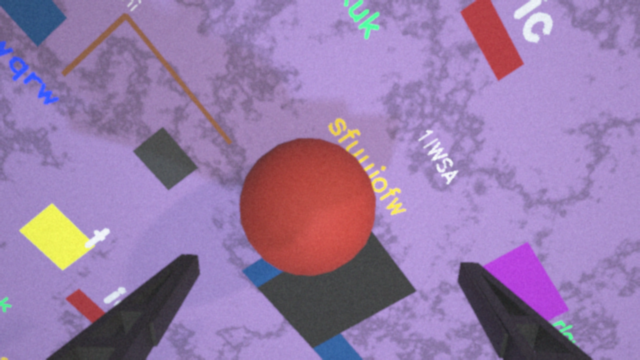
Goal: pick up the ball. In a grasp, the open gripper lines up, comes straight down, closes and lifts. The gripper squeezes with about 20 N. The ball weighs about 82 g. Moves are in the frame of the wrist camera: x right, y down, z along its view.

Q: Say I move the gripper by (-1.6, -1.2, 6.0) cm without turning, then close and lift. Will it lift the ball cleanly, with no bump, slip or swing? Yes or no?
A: Yes

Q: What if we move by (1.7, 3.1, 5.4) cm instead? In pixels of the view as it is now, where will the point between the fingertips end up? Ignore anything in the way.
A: (360, 304)

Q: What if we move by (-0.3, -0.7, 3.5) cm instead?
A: (319, 233)

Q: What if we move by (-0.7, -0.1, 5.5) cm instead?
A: (311, 238)

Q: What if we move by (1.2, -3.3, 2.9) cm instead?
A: (353, 174)

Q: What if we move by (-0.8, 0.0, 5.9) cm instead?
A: (310, 239)
